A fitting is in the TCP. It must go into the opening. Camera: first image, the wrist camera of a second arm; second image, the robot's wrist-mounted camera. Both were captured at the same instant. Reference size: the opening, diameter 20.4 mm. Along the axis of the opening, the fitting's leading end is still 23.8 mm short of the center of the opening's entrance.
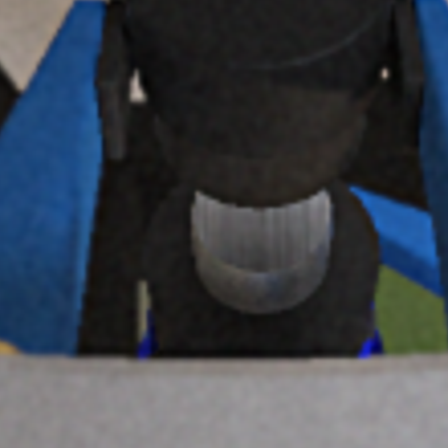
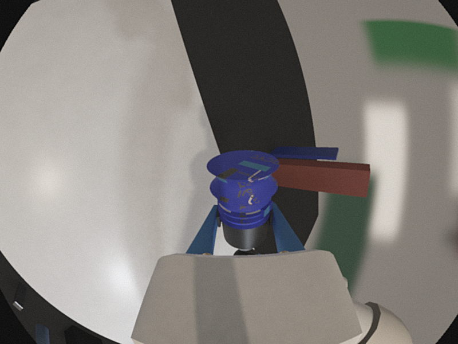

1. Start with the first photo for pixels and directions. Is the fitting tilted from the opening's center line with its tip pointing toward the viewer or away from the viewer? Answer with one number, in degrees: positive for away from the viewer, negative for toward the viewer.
0
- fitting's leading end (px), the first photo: (261, 212)
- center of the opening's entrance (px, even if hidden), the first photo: (260, 121)
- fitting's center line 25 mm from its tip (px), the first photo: (261, 286)
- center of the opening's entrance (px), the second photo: (245, 257)
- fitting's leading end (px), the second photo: (245, 242)
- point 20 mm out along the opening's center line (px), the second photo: (245, 244)
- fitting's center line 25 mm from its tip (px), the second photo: (244, 222)
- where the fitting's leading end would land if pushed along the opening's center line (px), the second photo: (245, 257)
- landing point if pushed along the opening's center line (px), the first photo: (260, 122)
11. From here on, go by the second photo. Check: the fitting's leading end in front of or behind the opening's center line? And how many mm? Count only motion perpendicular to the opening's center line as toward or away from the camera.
0.1 mm in front
